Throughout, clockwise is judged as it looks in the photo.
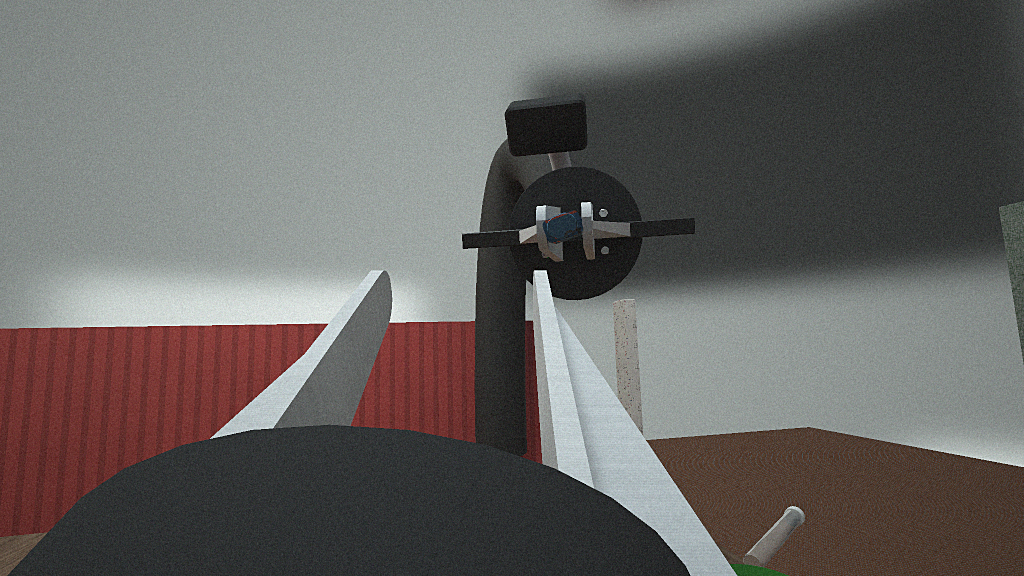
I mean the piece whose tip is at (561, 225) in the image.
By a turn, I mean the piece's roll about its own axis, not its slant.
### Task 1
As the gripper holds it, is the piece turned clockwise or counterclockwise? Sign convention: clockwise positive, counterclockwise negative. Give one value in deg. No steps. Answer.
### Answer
-16
